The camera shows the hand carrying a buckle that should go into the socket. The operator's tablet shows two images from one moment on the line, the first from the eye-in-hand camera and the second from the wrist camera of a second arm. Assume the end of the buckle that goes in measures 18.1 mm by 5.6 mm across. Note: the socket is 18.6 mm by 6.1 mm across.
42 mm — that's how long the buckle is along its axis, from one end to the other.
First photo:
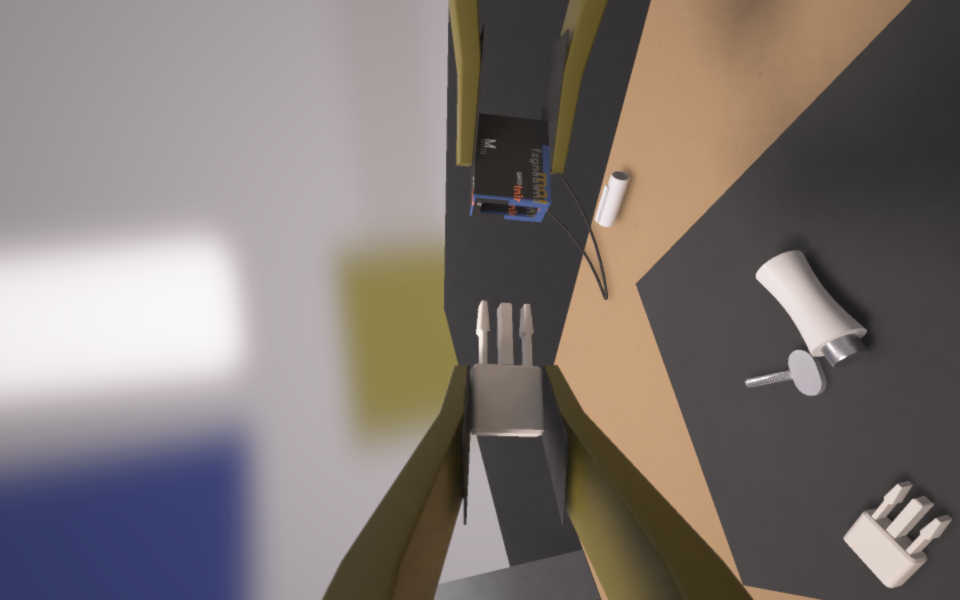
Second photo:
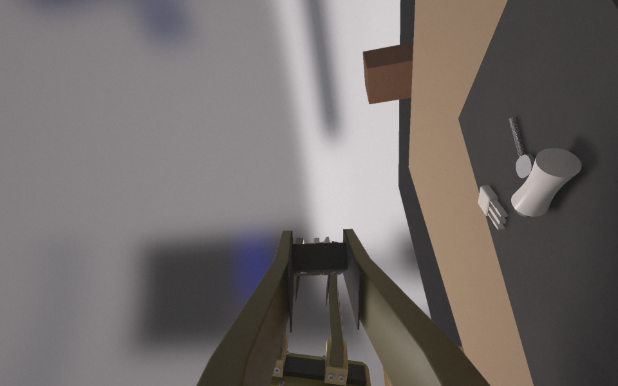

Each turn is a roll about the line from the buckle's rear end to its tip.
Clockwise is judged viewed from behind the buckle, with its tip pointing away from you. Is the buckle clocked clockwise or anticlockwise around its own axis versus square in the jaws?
Clockwise
